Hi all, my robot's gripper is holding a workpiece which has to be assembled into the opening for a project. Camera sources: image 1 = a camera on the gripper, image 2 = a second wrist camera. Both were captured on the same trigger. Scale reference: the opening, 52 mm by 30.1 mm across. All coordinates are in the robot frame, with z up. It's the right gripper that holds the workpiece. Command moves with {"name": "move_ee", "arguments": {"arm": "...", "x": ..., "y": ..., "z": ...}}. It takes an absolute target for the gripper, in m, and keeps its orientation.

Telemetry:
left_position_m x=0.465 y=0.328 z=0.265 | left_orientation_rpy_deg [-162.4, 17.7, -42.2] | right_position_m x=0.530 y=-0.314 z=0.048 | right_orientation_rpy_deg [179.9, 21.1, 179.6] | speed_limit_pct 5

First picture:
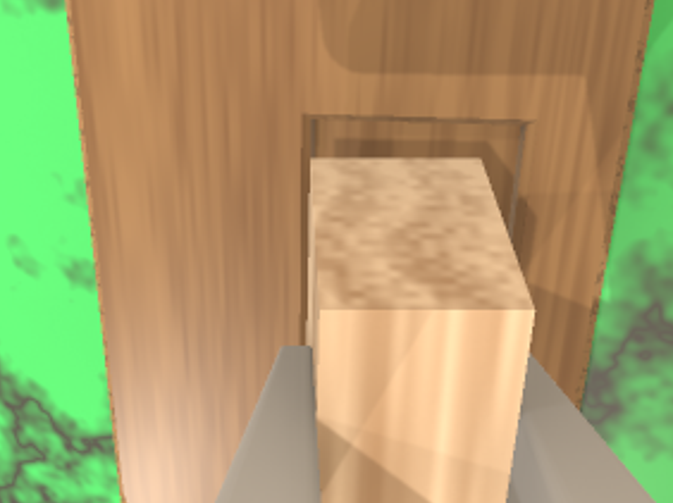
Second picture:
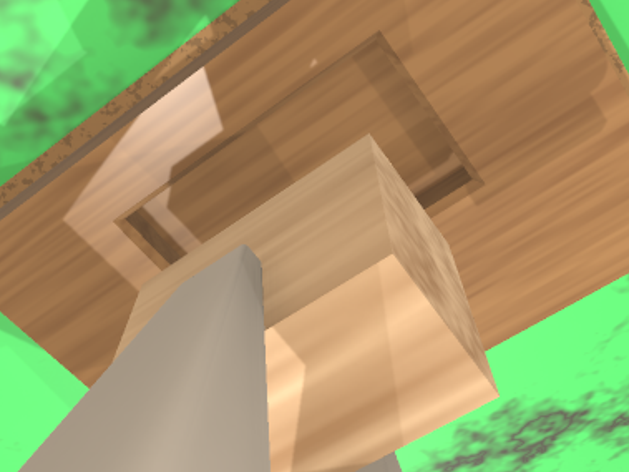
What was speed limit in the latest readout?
5%
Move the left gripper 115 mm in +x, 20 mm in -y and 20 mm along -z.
{"name": "move_ee", "arguments": {"arm": "left", "x": 0.580, "y": 0.308, "z": 0.245}}
